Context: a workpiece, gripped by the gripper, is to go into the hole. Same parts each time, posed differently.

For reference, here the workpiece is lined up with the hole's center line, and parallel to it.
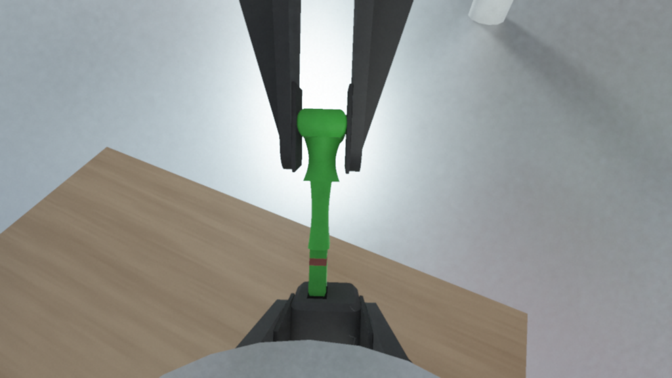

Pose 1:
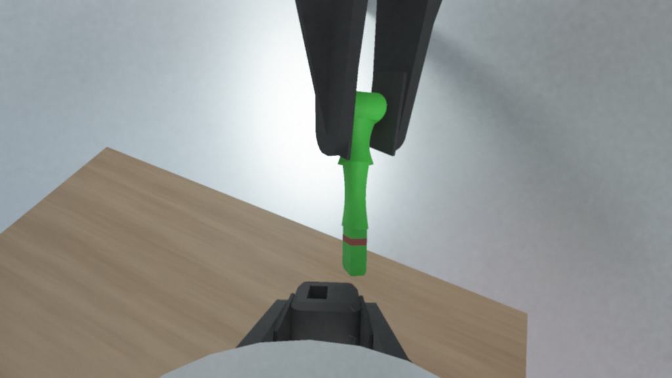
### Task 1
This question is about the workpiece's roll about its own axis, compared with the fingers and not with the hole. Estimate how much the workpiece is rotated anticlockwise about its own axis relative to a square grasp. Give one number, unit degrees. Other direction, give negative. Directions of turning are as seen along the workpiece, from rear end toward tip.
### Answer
-16

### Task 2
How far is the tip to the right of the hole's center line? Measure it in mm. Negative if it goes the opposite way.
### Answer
14.6

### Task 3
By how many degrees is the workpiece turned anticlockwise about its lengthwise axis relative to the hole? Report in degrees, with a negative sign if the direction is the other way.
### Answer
13

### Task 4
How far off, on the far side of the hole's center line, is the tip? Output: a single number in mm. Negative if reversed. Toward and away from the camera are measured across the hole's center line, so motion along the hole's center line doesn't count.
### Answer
1.2

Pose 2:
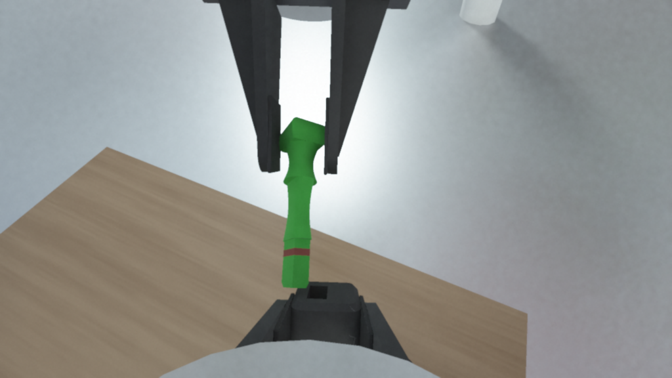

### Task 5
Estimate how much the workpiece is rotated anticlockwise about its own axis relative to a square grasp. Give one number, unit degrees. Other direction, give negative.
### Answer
30

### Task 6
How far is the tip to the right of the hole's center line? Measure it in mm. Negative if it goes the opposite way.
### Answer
-9.6

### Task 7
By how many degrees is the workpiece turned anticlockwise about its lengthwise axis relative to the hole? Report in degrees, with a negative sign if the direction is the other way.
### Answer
30

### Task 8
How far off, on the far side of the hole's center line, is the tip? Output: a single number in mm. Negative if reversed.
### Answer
-1.7

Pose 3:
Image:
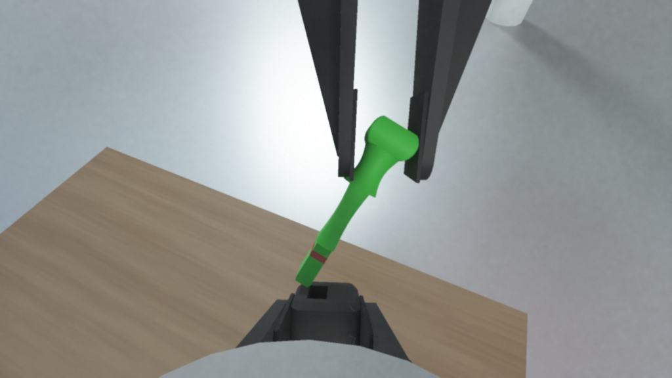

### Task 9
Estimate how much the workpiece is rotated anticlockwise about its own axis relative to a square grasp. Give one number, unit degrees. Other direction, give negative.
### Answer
-2

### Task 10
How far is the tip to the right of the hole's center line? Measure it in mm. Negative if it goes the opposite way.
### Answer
-6.3

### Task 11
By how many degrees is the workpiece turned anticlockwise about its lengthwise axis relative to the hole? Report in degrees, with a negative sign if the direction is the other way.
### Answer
0

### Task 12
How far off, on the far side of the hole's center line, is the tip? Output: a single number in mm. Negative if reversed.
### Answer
3.1

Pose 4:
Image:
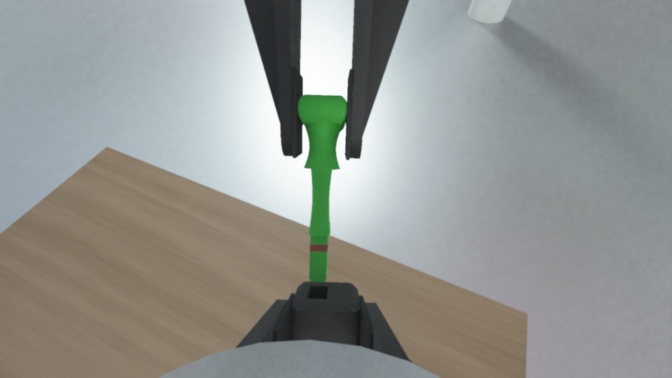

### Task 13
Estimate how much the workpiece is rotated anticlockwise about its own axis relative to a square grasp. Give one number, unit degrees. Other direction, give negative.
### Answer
0

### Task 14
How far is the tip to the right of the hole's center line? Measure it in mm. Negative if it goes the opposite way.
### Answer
0.1

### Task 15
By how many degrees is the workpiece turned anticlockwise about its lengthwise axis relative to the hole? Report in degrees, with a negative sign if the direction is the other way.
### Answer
0

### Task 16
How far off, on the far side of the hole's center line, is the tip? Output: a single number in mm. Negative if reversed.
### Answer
0.5

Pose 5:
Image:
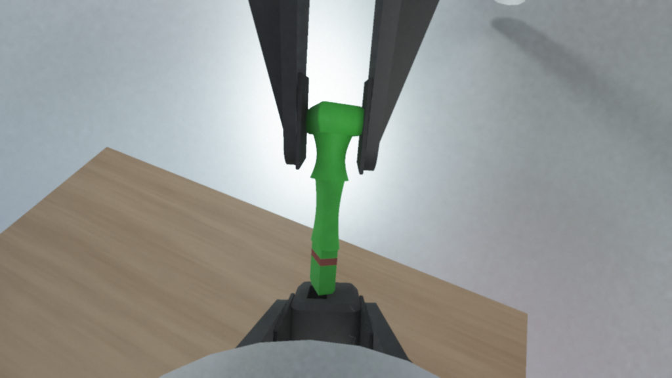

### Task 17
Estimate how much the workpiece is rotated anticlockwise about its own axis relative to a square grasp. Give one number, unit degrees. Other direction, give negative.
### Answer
22

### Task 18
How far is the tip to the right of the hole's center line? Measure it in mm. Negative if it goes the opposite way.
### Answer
1.4

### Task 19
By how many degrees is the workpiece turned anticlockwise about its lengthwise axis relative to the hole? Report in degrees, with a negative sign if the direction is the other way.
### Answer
22

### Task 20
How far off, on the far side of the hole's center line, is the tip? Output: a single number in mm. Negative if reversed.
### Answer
-0.7

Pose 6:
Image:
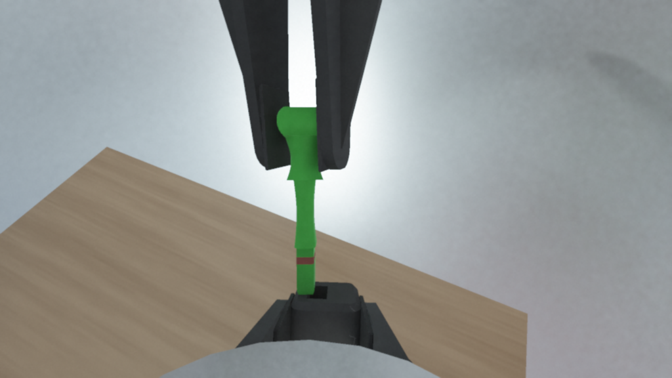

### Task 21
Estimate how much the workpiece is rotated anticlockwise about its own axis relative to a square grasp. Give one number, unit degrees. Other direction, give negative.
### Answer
23

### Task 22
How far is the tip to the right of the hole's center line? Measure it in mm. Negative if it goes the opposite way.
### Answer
-4.6

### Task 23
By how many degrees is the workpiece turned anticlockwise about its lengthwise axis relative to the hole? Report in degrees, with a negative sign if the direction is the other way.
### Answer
2

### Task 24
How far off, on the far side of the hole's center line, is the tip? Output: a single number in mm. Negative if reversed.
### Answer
0.5
